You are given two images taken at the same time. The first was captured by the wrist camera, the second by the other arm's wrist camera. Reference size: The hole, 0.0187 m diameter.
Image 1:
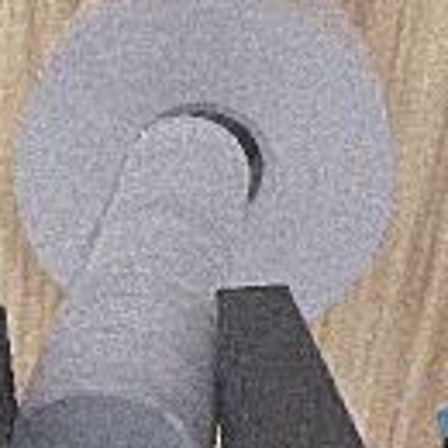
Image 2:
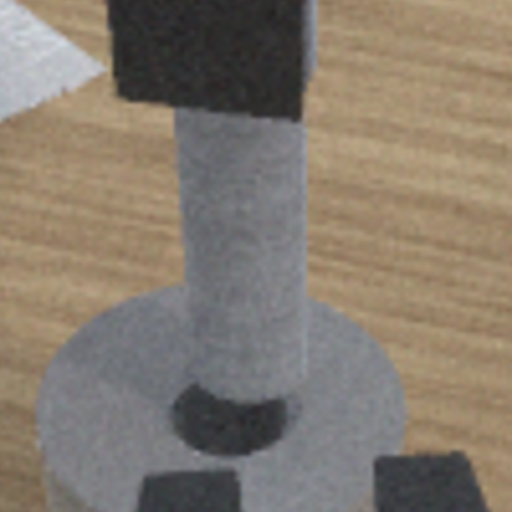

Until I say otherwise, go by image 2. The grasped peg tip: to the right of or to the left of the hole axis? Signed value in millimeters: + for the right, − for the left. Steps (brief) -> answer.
Tip at [250, 363], hole at [229, 405]
Gap along the axis ≈ 8.2 mm
Pushed straight in, it lands at [250, 401]
Its miss has a component of 20.7 px to the right
Scale that way ≈ 6.3 px/mm
Offset = 20.7 / 6.3 = 3.3 mm
Final answer: 3.3

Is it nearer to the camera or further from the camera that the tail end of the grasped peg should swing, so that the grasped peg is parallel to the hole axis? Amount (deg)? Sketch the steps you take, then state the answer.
If it were straight, the grasped peg would be seen about 46° from end-on
It's seen about 50° from end-on
Its tail end leans 50 - 46 = 4° further from the camera, so its tip points nearer to the camera
Final answer: 4 degrees nearer

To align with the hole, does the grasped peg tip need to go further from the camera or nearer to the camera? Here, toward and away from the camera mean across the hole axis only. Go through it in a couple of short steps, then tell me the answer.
Image 2: tip at [250, 363], hole at [229, 405]
Image 1: tip at [188, 174], hole at [202, 174]
Let g be the gap along the axis, d the offset away from image 2's camera, and s the offset to the right in image 2
s ≈ 3.3 mm
In image 2 it looks 6.5 mm out along the axis: 0.71 g + 0.71 d - 0.01 s = 6.5
In image 1 it looks -2.0 mm across the axis (right is positive): -0.95 d - 0.31 s = -2.0
Solving: g = 8.2 mm, d = 1.0 mm
Final answer: nearer
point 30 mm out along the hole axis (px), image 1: [191, 254]
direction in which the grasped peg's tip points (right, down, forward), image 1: [0.13, -0.54, 0.83]
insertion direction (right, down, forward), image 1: [0.08, -0.51, 0.86]
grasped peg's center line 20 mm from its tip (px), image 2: [245, 258]
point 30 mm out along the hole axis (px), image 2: [226, 259]
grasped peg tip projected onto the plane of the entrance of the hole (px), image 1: [191, 155]

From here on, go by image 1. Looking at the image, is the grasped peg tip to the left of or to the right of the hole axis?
left

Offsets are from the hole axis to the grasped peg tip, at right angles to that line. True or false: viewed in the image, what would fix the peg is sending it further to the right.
True
